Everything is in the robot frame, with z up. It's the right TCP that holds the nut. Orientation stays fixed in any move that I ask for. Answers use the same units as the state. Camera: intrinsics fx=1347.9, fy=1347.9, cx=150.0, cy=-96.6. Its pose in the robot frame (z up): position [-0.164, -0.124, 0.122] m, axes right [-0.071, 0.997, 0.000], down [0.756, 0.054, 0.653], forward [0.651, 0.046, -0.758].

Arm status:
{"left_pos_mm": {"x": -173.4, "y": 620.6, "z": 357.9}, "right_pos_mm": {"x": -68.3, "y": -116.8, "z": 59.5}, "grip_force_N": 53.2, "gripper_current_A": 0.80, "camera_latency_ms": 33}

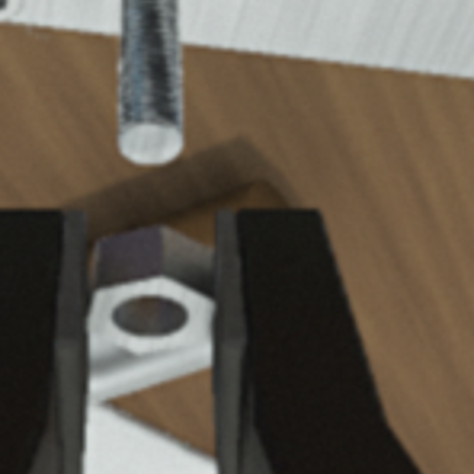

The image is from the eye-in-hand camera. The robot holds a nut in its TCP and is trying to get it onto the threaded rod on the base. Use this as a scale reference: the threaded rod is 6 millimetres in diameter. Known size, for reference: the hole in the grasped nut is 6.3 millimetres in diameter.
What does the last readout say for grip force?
53.2 N
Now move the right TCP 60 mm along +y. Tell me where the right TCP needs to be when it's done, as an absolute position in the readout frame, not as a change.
{"x": -68.3, "y": -56.8, "z": 59.5}
